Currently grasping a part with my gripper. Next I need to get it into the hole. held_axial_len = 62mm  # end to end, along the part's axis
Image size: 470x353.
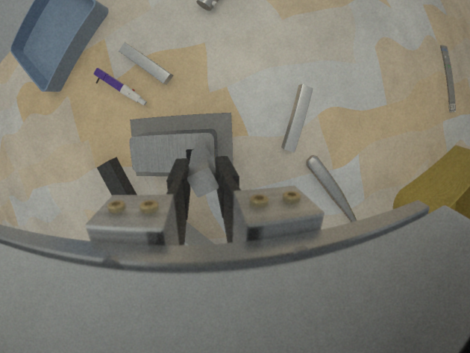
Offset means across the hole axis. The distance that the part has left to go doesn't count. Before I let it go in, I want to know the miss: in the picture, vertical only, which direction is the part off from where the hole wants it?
Up

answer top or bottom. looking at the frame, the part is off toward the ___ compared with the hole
top

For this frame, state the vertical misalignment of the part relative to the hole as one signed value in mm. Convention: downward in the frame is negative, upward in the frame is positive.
+3.4 mm

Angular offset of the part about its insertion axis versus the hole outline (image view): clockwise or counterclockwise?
counterclockwise

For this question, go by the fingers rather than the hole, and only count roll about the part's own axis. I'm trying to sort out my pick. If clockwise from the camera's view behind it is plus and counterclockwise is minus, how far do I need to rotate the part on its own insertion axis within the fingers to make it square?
24°

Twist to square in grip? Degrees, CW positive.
+24°

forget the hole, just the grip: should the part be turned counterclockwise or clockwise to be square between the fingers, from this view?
clockwise

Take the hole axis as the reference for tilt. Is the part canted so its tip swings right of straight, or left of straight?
Left

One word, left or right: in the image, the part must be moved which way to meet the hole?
left
